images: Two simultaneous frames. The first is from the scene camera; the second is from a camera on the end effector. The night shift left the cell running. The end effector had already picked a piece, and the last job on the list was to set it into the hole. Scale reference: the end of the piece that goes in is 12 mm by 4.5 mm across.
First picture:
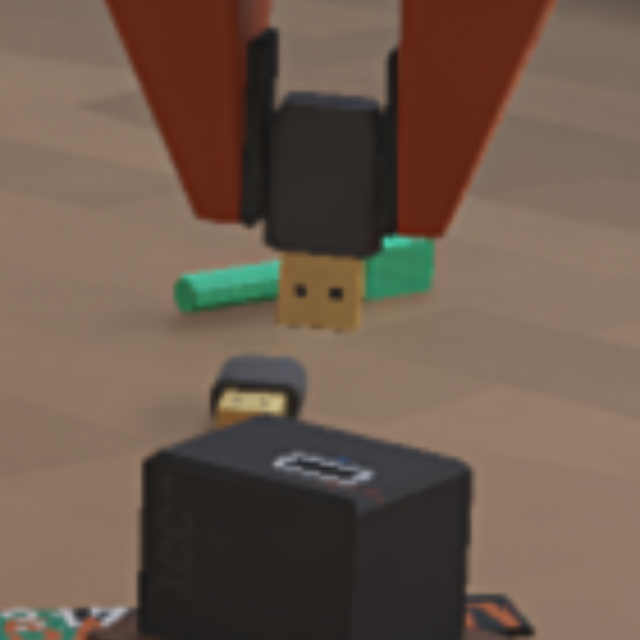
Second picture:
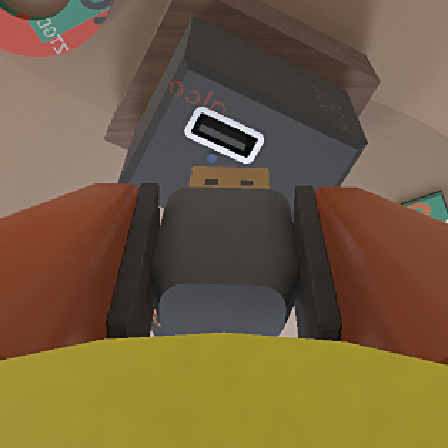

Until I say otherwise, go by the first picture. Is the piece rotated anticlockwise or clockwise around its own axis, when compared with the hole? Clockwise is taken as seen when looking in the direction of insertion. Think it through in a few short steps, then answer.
Across its tip, its midline runs from (278, 320) to (358, 328)
Matched to the hole, that would run from (285, 315) to (351, 333)
So it's rolled about 26° anticlockwise
So: Anticlockwise
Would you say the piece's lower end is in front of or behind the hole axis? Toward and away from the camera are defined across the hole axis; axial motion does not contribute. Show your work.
The first picture: tip at (318, 324), hole at (322, 469)
The second picture: tip at (230, 179), hole at (224, 135)
Let g be the gap along the axis, d the offset away from the first picture's camera, and s the offset to the right in the first picture
s ≈ -1.6 mm
In the first picture it looks 21.4 mm out along the axis: 0.96 g + 0.29 d = 21.4
In the second picture it looks 6.9 mm out along the axis: 0.42 g + 0.89 d + 0.15 s = 6.9
Solving: g = 23.2 mm, d = -2.9 mm
So: In front
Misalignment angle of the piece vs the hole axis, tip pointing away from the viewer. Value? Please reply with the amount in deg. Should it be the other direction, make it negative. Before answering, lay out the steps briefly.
If it were straight, the piece would be seen about 75° from end-on
It's seen about 72° from end-on
Its rear end leans 75 - 72 = 3° toward the viewer, so its tip points away from the viewer
So: 3
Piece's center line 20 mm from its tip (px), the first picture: (326, 195)
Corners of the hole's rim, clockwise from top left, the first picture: (280, 464), (298, 457), (365, 474), (347, 481)
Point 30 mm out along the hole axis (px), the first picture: (332, 276)
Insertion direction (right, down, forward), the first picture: [-0.06, 0.96, 0.26]
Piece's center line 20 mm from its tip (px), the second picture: (226, 246)
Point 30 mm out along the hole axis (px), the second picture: (221, 219)
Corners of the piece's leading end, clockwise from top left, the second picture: (192, 165), (268, 167), (267, 193), (192, 191)
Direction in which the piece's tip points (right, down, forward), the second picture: [0.01, -0.31, 0.95]
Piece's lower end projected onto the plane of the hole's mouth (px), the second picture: (231, 120)
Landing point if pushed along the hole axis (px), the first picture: (311, 474)
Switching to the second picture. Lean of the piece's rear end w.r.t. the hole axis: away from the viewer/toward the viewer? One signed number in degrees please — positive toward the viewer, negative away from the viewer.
3
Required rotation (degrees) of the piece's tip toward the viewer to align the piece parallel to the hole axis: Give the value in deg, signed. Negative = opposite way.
3
